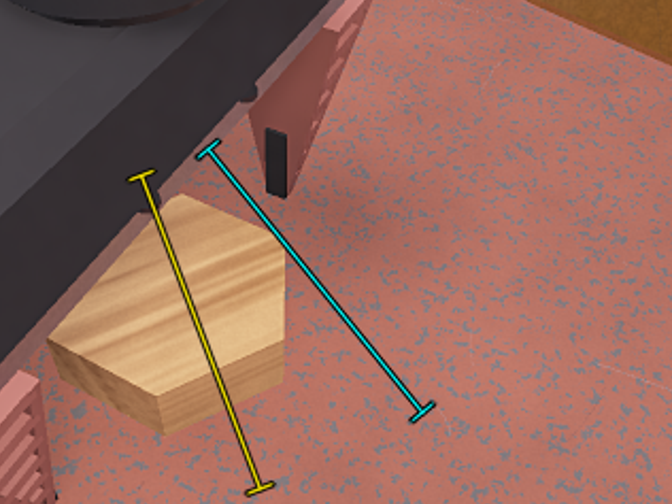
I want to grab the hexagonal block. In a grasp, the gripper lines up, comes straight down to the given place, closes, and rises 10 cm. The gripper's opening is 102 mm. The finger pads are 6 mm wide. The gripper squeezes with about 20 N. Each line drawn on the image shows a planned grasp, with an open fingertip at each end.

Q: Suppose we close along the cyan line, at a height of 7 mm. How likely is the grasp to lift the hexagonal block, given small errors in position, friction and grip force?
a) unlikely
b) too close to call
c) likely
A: a
